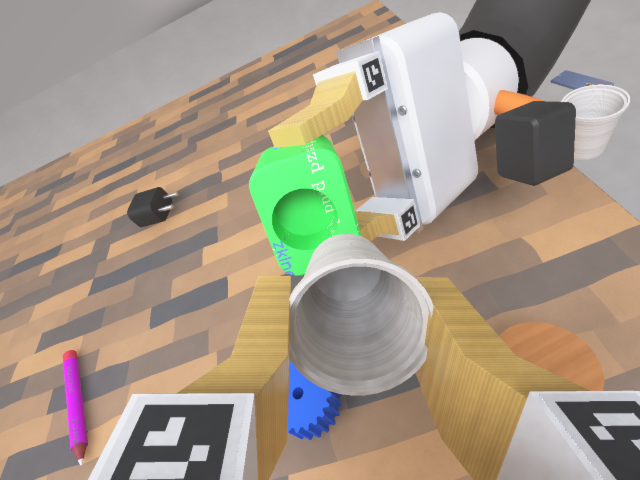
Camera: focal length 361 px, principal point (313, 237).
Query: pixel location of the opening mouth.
(304, 220)
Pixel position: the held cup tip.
(346, 269)
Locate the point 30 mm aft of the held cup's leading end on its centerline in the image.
(355, 314)
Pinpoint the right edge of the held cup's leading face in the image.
(383, 264)
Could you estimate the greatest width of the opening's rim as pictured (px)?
66 px
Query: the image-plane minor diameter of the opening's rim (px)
61 px
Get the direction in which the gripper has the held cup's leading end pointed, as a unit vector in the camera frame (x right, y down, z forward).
[0.01, -0.29, 0.96]
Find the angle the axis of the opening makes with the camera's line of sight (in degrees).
21 degrees
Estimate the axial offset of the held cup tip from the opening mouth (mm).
31.3 mm
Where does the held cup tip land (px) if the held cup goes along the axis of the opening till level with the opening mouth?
(336, 231)
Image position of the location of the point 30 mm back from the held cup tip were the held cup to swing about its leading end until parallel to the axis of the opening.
(360, 328)
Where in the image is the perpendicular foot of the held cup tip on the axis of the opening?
(306, 256)
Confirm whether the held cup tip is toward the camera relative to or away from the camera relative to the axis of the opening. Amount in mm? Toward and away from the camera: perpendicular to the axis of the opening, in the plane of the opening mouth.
Away, 6.9 mm
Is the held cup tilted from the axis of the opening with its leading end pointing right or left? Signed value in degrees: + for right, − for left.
2
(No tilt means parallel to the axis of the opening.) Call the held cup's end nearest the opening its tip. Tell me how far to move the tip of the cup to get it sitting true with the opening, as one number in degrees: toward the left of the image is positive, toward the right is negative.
2°
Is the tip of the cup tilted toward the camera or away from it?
away
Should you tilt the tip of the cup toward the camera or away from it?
toward
